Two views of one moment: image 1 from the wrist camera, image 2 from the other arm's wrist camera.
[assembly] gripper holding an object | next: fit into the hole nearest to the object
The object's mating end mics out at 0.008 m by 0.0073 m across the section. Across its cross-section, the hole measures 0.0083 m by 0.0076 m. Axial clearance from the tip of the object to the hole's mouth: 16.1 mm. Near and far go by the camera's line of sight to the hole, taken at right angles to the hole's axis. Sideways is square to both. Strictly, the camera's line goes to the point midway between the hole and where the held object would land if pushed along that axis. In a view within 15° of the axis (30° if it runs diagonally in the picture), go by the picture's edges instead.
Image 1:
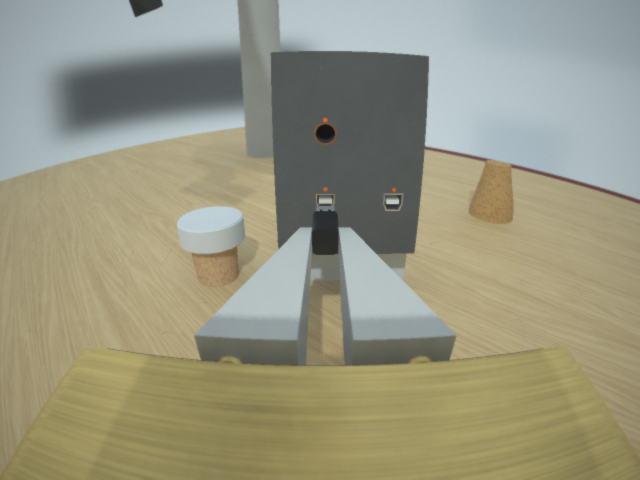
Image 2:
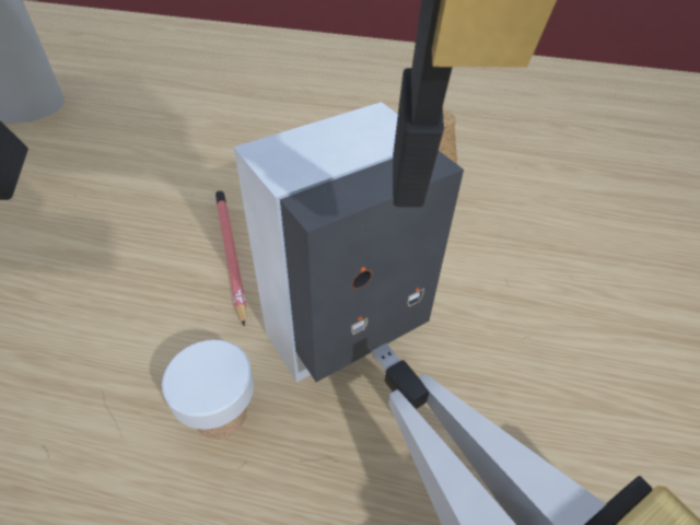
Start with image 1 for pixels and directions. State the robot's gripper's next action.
It's lined up and straight, so push it straight in.
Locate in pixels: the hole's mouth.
(325, 201)
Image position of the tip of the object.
(325, 213)
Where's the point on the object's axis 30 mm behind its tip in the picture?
(325, 241)
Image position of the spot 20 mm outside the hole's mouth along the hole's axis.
(325, 216)
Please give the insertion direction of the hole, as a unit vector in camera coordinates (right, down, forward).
[0.00, -0.41, 0.91]
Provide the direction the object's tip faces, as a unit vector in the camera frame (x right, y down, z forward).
[0.00, -0.41, 0.91]
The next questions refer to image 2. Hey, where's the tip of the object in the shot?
(378, 351)
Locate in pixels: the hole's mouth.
(359, 326)
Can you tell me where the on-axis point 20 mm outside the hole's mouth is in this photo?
(383, 357)
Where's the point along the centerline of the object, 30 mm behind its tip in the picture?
(419, 401)
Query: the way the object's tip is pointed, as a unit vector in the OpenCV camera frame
[-0.54, -0.61, 0.58]
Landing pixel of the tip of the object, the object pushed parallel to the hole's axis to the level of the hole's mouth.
(359, 326)
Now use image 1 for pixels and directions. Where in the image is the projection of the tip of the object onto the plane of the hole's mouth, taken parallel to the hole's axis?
(325, 201)
